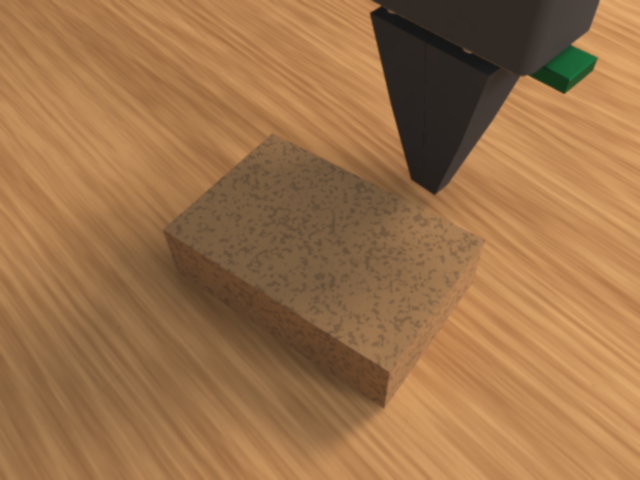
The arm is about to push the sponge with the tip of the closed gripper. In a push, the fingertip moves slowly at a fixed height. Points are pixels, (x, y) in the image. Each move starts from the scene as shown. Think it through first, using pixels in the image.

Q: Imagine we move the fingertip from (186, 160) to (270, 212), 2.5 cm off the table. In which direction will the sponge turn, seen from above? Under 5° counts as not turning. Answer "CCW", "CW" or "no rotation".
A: Center of mass: (322, 257)
Looking along the push, its line passes 0.1 cm right of the center of mass.
That leaves almost no lever to turn it.
Answer: no rotation

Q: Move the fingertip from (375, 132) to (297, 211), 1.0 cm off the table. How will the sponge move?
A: Center of mass: (322, 257)
Looking along the push, its line passes 2.7 cm right of the center of mass.
Pushing on the right turns it counterclockwise.
Answer: It slides, and turns counterclockwise by about 15° (seen from above).

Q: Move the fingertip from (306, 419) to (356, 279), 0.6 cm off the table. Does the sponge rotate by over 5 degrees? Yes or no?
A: Center of mass: (322, 257)
Looking along the push, its line passes 1.5 cm right of the center of mass.
Pushing on the right turns it counterclockwise.
Answer: Yes

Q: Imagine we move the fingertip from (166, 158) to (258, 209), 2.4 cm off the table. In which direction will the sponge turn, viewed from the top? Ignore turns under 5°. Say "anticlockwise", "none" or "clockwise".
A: Center of mass: (322, 257)
Looking along the push, its line passes 0.1 cm right of the center of mass.
That leaves almost no lever to turn it.
Answer: none

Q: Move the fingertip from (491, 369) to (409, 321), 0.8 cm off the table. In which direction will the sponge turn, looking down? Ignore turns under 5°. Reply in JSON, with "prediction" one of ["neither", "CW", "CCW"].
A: Center of mass: (322, 257)
Looking along the push, its line passes 0.1 cm left of the center of mass.
That leaves almost no lever to turn it.
Answer: {"prediction": "neither"}
